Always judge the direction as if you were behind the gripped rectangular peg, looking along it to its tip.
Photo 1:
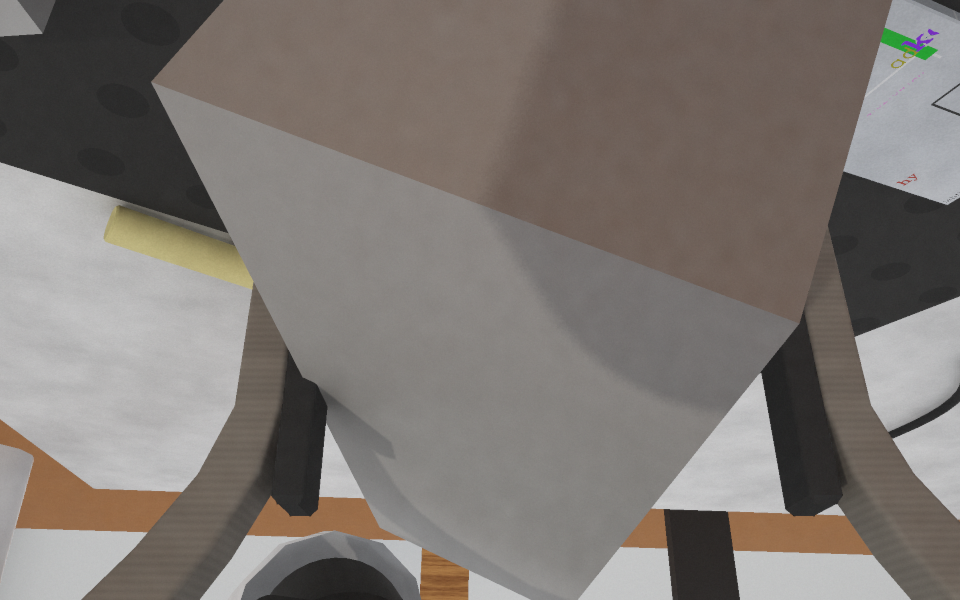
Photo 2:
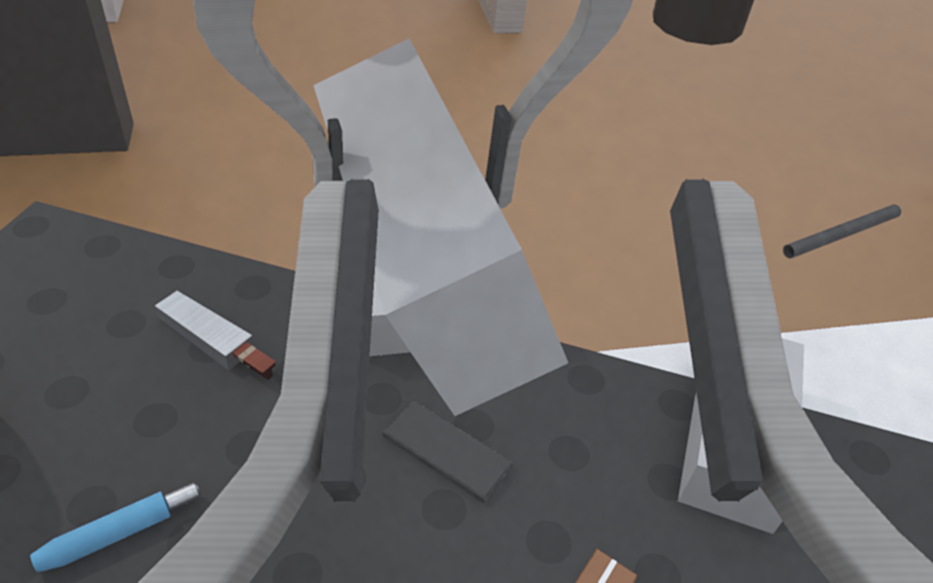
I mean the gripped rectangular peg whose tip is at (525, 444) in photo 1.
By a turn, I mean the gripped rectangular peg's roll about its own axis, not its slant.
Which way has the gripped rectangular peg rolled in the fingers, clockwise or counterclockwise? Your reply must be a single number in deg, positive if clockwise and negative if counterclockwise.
24
